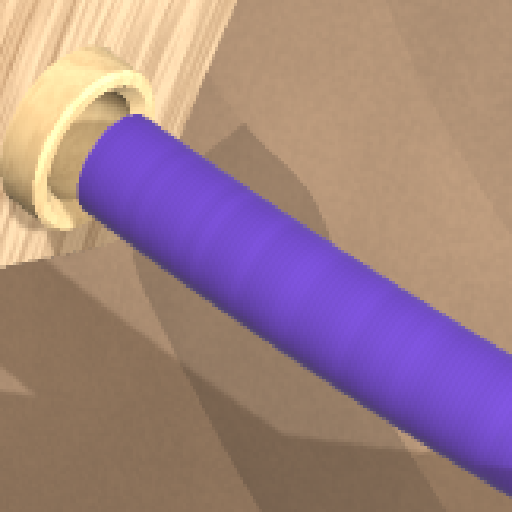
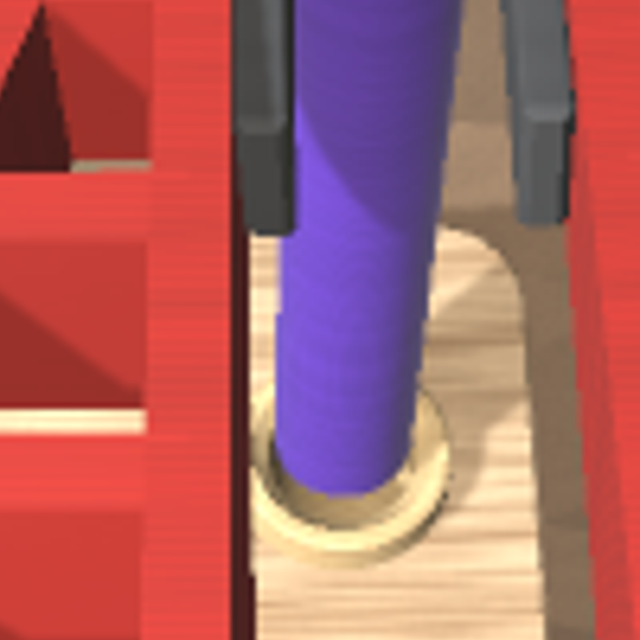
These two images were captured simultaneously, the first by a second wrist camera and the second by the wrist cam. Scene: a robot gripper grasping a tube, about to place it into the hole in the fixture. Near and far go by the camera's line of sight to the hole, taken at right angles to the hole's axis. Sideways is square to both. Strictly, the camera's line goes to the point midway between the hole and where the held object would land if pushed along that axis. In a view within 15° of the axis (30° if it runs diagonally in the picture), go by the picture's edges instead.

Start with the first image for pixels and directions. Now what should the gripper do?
It's lined up and straight, so slide it straight in.
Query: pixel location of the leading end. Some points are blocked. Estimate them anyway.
(115, 164)
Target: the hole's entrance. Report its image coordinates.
(98, 153)
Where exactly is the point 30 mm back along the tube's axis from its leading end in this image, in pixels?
(401, 358)
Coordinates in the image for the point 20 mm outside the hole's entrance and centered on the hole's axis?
(278, 280)
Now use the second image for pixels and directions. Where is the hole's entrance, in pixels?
(343, 448)
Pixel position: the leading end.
(343, 435)
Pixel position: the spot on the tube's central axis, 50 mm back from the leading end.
(367, 86)
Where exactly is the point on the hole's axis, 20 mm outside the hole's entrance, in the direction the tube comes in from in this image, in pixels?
(351, 331)
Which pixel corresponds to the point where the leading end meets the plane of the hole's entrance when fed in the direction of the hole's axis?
(342, 444)
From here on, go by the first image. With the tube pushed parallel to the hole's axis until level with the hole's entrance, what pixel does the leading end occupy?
(100, 153)
